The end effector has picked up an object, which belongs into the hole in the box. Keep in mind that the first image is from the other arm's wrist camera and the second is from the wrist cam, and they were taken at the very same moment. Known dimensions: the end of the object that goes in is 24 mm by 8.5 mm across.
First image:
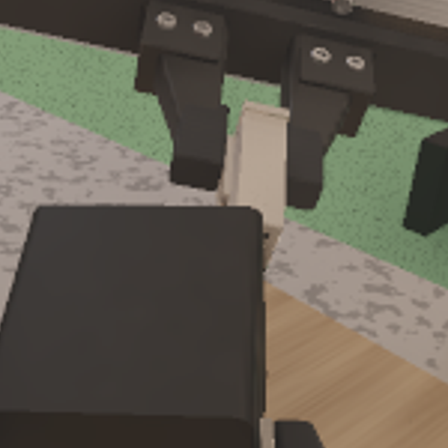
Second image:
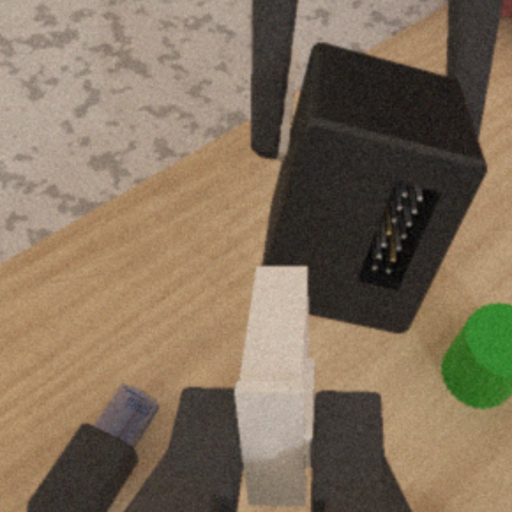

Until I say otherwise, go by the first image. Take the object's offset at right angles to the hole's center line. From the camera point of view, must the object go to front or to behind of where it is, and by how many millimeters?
To front, 8 mm
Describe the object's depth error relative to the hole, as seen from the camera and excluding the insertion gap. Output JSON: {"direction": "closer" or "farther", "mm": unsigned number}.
{"direction": "farther", "mm": 8}
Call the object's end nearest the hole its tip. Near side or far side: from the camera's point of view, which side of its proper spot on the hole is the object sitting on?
Far side
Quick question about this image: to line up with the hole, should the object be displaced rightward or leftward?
It should be displaced leftward.
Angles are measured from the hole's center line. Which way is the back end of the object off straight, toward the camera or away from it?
Toward the camera, by 3.0°.
